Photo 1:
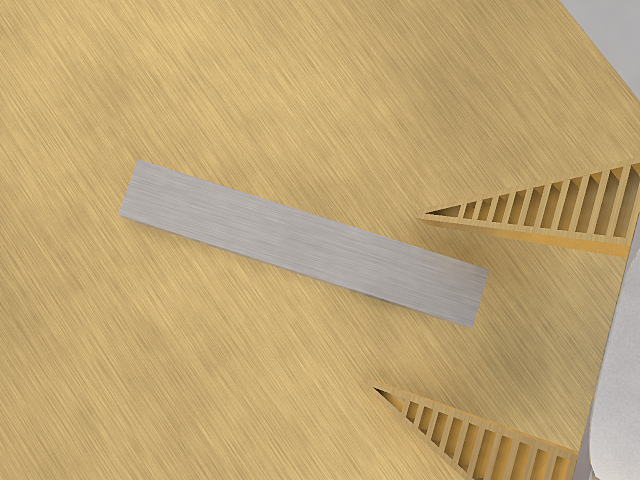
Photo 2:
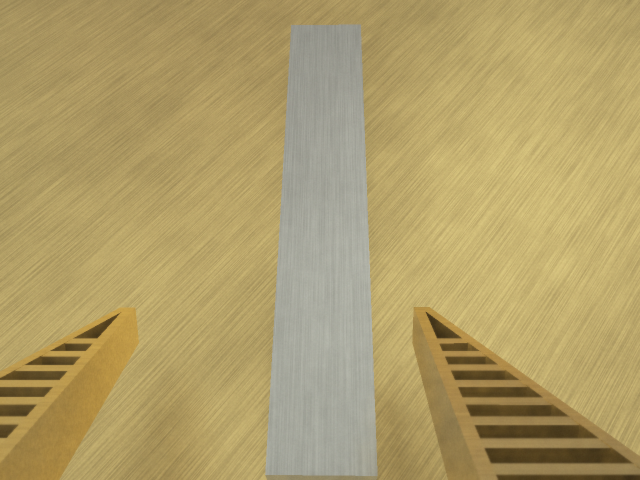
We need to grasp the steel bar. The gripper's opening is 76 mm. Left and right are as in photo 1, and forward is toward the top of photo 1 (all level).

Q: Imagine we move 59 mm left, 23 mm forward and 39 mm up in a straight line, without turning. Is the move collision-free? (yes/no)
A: yes
